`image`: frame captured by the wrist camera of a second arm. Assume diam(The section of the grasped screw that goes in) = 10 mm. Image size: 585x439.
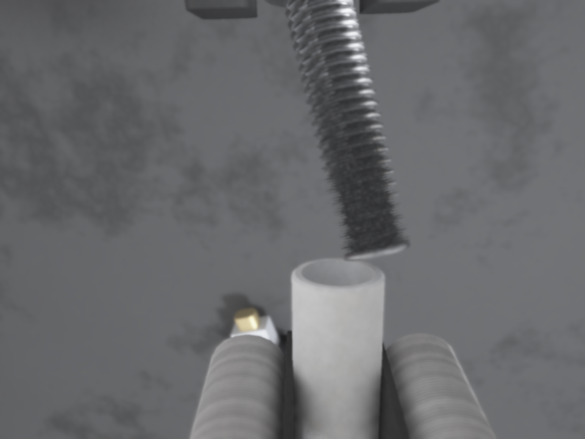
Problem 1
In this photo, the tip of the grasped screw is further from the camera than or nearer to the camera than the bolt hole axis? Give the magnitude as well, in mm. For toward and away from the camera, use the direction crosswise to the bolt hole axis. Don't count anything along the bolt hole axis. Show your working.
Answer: Tip at [377, 253], bolt hole at [338, 272]
Gap along the axis ≈ 3.6 mm
Pushed straight in, it lands at [376, 277]
Its miss has a component of 4.0 px nearer to the camera
Scale that way ≈ 2.47 px/mm
Offset = 4.0 / 2.47 = 1.6 mm
Answer: 1.6 mm nearer
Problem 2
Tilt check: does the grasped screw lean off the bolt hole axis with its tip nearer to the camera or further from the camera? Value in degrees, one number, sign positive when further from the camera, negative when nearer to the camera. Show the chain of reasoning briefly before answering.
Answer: If it were straight, the grasped screw would be seen about 72° from end-on
It's seen about 85° from end-on
Its rear end leans 85 - 72 = 13° further from the camera, so its tip points nearer to the camera
Answer: -13
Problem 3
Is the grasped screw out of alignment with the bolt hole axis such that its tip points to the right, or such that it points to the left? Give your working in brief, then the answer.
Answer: Tip at [377, 253]
30 mm back along its center line: [328, 44]
If it were straight, that would be at [384, 24]
The difference has a component of 56.4 px to the left
At about 7.6 px/mm, that's 56.4 / 7.6 = 7.4 mm
Its rear end leans asin(7.4 / 30) = 14° that way, so its tip points to the right
Answer: Right
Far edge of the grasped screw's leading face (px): [377, 250]
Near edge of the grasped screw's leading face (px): [376, 256]
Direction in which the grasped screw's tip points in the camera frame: [0.23, 0.97, -0.01]
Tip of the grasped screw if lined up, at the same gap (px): [338, 248]
